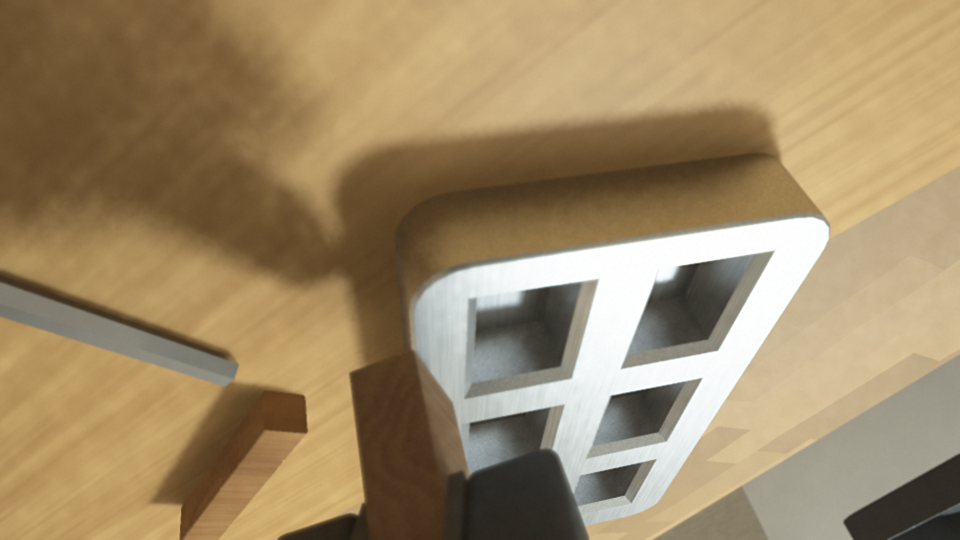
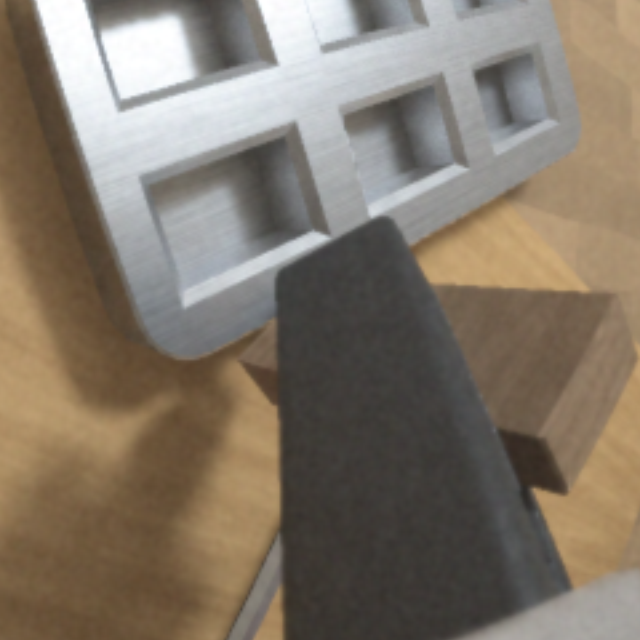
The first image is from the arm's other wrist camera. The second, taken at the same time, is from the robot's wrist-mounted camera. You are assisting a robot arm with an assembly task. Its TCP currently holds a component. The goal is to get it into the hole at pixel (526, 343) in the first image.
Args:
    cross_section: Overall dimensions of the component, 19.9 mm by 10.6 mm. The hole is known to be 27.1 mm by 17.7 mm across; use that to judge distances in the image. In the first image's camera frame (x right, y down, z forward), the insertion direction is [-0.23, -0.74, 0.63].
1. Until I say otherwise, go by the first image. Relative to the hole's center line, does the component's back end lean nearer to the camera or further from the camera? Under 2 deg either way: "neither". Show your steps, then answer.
Tip at (404, 386)
20 mm back along its center line: (426, 507)
If it were straight, that would be at (426, 506)
The difference has a component of 1.2 px further from the camera
At about 2.66 px/mm, that's 1.2 / 2.66 = 0.5 mm
Its back end leans asin(0.5 / 20) = 1° that way, so its tip points nearer to the camera
Answer: neither

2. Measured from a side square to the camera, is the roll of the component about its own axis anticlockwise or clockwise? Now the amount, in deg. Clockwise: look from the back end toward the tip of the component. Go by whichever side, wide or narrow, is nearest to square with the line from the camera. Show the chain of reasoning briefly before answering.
Across its tip, its midline runs from (376, 395) to (431, 376)
Square to the camera, that would run from (374, 392) to (433, 380)
So it's rolled about 15° anticlockwise
Answer: anticlockwise, 15 deg

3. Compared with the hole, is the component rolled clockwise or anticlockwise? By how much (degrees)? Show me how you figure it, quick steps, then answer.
Across its tip, its midline runs from (376, 395) to (431, 376)
Matched to the hole, that would run from (374, 391) to (433, 381)
So it's rolled about 18° anticlockwise
Answer: anticlockwise, 18 deg

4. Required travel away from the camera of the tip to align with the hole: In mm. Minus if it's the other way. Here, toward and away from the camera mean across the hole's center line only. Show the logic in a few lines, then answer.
The first image: tip at (404, 386), hole at (526, 343)
The second image: tip at (292, 339), hole at (242, 209)
Let g be the gap along the axis, d the offset away from the first image's camera, and s the offset to the right in the first image
s ≈ -21.7 mm
In the first image it looks 0.4 mm out along the axis: 0.85 g + 0.52 d + 0.06 s = 0.4
In the second image it looks 6.9 mm out along the axis: 0.51 g + 0.77 d - 0.38 s = 6.9
Solving: g = 5.2 mm, d = -5.2 mm
Answer: +5.2
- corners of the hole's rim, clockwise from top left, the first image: (480, 304), (587, 286), (563, 375), (474, 392)
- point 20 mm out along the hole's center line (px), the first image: (561, 448)
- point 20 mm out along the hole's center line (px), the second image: (316, 205)
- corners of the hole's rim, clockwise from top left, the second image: (153, 184), (290, 134), (320, 230), (190, 291)
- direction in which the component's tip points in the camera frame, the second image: [-0.56, 0.03, 0.83]
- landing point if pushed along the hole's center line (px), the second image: (276, 335)
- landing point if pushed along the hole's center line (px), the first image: (399, 361)
